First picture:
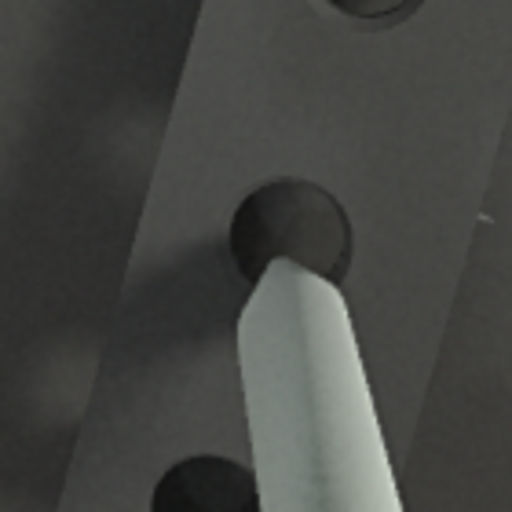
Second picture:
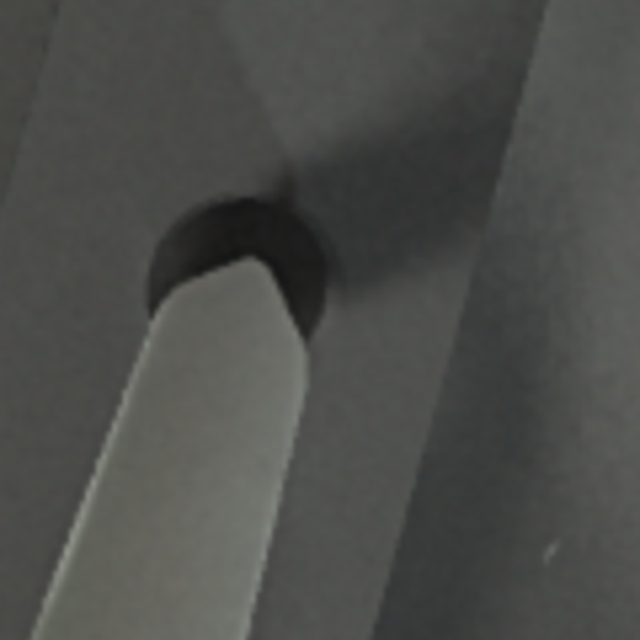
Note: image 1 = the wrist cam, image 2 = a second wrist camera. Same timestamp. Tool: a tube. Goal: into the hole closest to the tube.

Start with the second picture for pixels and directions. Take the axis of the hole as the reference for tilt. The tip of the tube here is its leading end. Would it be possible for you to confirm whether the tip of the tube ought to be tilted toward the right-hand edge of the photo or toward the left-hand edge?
It ought to be tilted toward the left-hand edge.

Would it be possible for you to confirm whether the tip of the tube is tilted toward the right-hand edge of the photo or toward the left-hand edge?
It is tilted toward the right-hand edge.

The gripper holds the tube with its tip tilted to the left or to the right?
The tip is tilted to the right.

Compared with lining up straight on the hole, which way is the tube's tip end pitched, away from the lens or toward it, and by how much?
Away from the lens, 3.4°

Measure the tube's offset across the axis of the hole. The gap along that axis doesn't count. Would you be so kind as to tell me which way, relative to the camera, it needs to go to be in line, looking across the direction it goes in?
Away from the camera

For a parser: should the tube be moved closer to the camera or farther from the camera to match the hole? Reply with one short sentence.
It should be moved farther from the camera.
